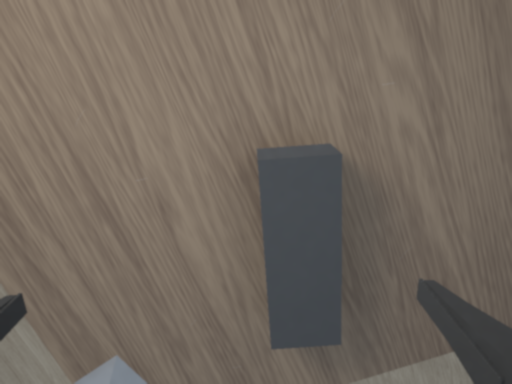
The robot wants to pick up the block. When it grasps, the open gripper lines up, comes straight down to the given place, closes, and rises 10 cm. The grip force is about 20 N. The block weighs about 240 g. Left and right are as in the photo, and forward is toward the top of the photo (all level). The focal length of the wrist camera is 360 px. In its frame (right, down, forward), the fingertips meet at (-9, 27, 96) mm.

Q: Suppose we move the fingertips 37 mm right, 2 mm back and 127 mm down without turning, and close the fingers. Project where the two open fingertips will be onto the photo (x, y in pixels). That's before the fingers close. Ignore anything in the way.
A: (213, 176) and (386, 170)

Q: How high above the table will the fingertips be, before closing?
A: 42 mm

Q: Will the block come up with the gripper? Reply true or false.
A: false
